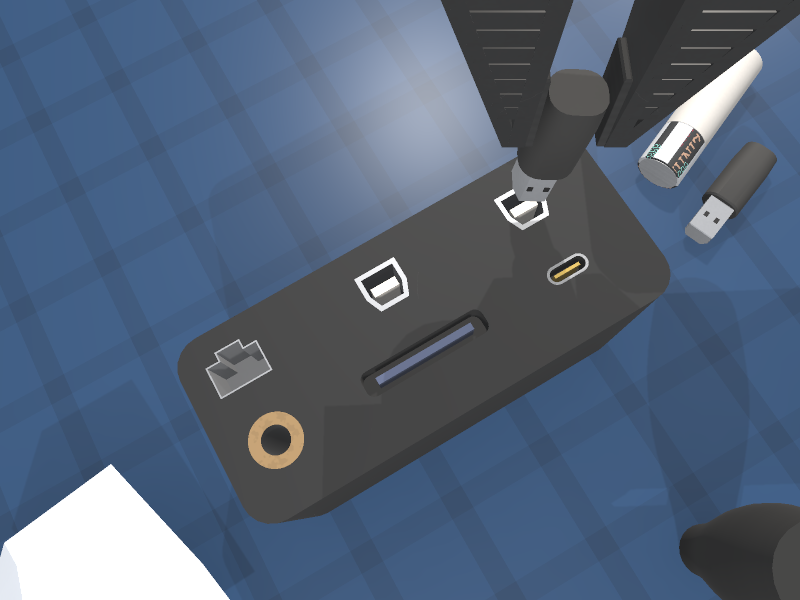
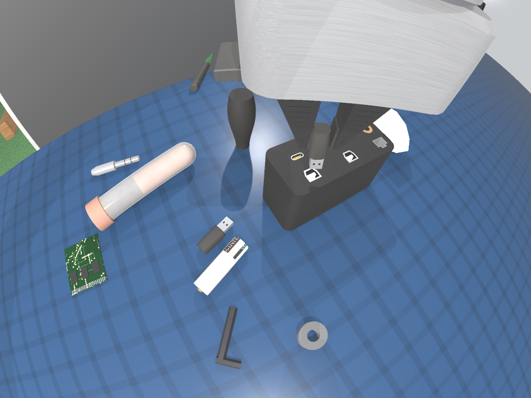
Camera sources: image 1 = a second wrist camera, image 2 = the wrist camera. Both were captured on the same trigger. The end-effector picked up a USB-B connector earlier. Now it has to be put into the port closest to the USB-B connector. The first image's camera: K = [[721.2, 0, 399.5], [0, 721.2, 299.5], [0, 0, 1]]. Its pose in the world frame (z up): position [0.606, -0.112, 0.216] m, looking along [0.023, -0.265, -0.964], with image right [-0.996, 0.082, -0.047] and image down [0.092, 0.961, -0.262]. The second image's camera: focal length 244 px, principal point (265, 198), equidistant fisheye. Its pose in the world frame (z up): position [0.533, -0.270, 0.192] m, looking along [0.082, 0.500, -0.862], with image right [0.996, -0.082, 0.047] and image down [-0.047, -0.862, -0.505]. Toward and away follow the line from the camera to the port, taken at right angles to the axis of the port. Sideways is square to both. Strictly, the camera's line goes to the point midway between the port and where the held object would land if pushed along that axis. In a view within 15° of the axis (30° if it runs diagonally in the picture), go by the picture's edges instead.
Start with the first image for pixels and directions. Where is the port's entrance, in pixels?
(524, 205)
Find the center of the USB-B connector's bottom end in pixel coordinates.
(530, 186)
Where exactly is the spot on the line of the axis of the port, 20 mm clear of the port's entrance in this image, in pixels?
(535, 168)
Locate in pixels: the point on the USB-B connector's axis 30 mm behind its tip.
(571, 107)
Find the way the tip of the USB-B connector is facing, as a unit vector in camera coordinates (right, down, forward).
[-0.07, 0.33, 0.94]
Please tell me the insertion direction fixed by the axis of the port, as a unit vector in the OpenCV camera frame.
[0.05, 0.26, 0.96]
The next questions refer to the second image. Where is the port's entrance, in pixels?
(311, 174)
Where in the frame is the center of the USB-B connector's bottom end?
(315, 164)
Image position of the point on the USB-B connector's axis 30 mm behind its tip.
(320, 134)
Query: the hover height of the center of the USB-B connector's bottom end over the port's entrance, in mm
10.8 mm
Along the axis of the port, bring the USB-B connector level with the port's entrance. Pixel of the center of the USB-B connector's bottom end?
(311, 174)
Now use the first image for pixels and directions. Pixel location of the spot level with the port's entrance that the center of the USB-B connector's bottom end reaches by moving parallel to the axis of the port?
(524, 205)
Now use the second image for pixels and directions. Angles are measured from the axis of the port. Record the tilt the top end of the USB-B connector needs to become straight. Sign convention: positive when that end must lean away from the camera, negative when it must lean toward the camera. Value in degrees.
6°
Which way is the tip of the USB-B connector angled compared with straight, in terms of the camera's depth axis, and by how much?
Away from the camera, 6°
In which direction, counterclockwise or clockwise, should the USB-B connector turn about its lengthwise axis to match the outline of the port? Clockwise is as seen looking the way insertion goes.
counterclockwise
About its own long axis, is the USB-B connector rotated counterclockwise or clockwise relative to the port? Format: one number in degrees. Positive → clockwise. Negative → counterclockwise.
30
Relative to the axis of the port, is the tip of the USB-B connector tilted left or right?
right
